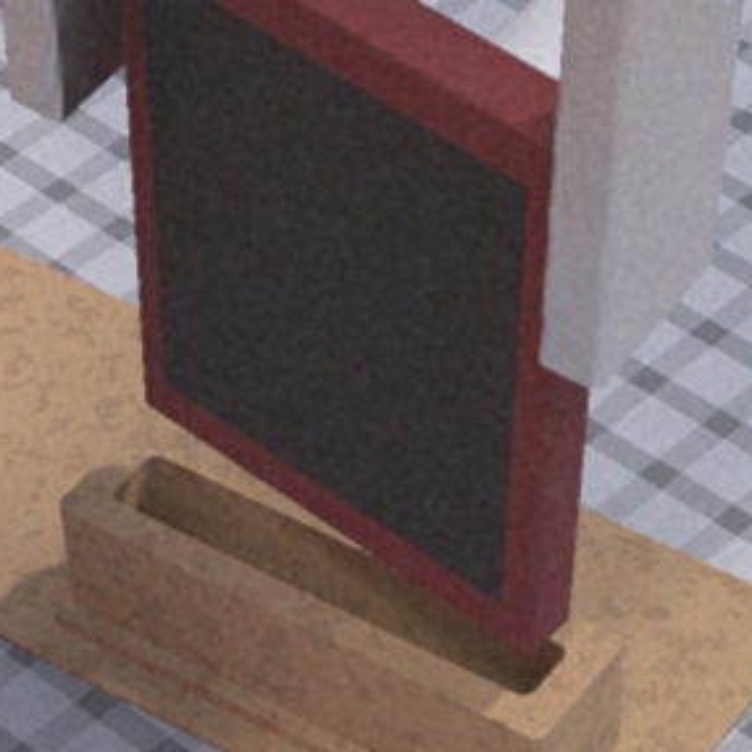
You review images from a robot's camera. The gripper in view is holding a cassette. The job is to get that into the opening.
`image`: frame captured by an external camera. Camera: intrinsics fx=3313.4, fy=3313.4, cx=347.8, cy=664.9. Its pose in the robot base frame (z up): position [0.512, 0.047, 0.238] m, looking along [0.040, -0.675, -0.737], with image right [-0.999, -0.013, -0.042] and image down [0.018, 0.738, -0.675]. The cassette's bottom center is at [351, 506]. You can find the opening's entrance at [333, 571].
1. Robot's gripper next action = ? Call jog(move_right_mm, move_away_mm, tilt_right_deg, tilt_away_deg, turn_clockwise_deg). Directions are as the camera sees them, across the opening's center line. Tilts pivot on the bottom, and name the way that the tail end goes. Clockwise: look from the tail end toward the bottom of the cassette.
jog(-2.0, -1.5, -3, 4, -6)
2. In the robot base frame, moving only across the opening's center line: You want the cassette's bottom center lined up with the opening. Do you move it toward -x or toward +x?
+x
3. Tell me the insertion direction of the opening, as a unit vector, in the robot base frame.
[0.00, 0.00, -1.00]
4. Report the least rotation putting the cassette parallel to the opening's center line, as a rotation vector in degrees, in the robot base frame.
[4, 3, 0]
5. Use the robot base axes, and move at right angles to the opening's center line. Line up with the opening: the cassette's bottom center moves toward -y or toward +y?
+y
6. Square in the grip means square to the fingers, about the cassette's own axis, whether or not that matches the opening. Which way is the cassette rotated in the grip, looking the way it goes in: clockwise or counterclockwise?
clockwise
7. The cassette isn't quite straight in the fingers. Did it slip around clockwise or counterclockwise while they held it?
It slipped around clockwise, 6 degrees.
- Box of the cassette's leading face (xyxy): [140, 364, 573, 659]
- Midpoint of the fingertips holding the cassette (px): [353, 179]
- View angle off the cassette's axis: 41°
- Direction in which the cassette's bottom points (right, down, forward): [-0.01, 0.62, 0.78]
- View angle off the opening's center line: 44°
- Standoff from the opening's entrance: 6.8 mm
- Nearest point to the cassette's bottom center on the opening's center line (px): [330, 519]
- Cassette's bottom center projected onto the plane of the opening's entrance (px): [354, 558]
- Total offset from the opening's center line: 2.5 mm
